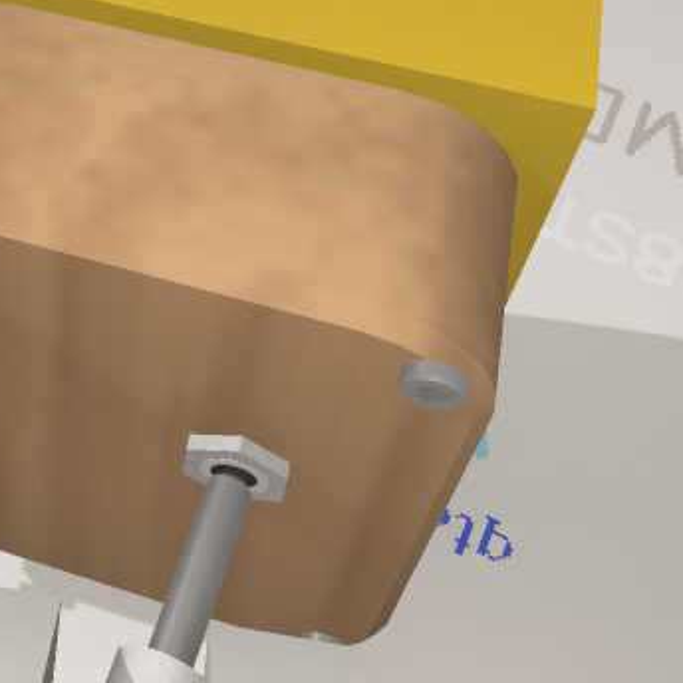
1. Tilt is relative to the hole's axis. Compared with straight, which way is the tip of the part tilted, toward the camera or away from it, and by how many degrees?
Away from the camera, 3°

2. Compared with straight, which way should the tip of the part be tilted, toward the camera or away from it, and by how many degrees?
Toward the camera, 3°

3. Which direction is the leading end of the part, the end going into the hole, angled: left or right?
right

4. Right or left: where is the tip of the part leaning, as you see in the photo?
right
